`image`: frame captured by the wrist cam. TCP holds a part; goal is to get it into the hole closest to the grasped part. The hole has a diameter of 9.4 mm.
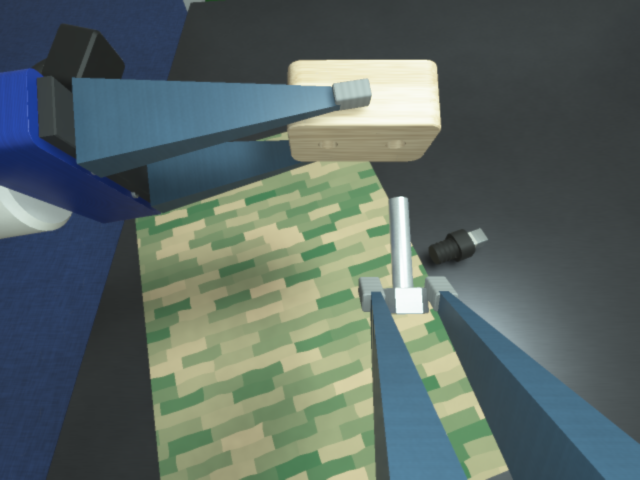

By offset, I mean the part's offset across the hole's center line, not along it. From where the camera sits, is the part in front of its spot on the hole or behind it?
in front
